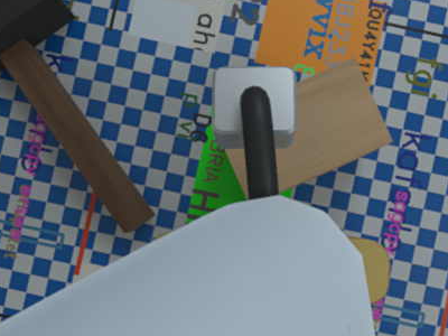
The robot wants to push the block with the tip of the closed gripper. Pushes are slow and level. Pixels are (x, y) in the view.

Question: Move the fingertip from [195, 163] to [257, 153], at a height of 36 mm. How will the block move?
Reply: It slides along with almost no turn.
